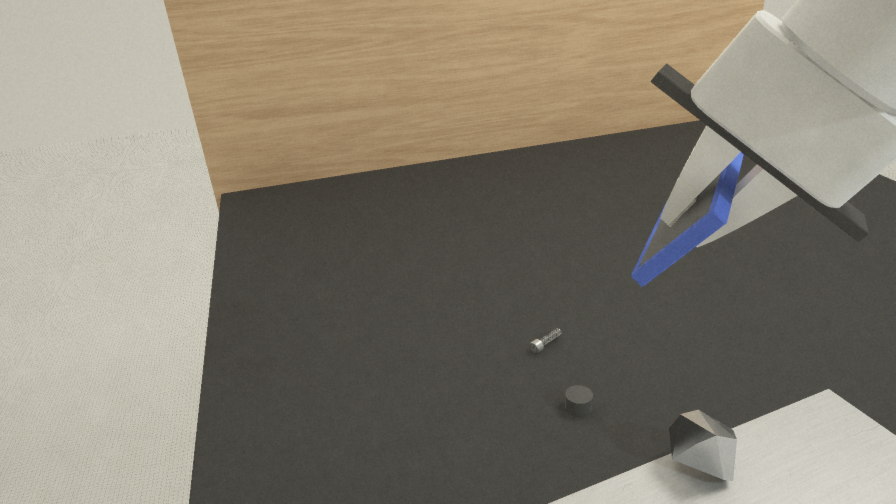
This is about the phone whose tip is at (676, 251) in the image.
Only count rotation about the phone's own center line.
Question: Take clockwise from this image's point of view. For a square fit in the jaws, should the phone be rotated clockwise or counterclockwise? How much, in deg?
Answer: counterclockwise, 6°
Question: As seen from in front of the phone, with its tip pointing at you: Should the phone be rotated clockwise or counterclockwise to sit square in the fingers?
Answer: counterclockwise
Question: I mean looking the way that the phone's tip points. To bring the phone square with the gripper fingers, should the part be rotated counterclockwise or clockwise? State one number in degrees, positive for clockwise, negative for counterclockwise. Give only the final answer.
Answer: 6
